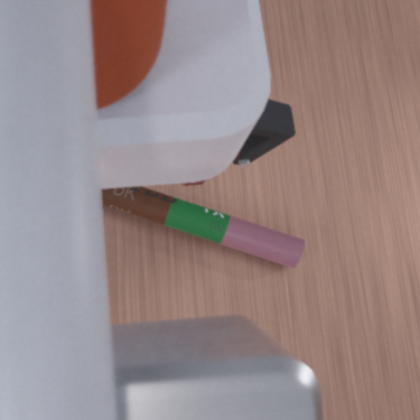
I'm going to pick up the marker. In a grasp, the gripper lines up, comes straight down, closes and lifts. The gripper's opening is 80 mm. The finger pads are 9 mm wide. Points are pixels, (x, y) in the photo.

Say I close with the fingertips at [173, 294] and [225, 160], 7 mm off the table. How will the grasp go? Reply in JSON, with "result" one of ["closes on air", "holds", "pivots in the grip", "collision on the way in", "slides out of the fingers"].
{"result": "holds"}
